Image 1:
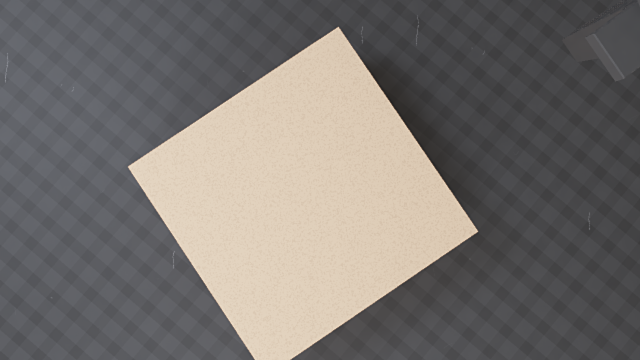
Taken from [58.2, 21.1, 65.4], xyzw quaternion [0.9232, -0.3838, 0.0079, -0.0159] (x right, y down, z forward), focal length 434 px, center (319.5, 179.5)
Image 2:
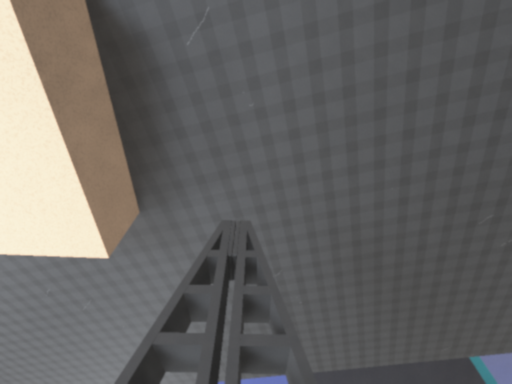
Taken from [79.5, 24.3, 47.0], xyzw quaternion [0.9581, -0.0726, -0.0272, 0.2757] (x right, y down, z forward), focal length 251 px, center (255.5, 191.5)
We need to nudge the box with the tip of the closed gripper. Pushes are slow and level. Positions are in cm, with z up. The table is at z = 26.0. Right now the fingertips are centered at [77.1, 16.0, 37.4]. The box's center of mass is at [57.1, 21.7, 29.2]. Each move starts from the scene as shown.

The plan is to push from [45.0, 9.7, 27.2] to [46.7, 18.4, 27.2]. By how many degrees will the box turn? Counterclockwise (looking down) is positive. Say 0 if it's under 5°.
-14

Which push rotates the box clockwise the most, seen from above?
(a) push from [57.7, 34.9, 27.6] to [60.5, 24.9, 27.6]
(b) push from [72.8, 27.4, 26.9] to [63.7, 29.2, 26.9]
(a)

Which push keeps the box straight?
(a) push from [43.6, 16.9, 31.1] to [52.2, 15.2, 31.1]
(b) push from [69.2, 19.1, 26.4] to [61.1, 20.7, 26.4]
(b)
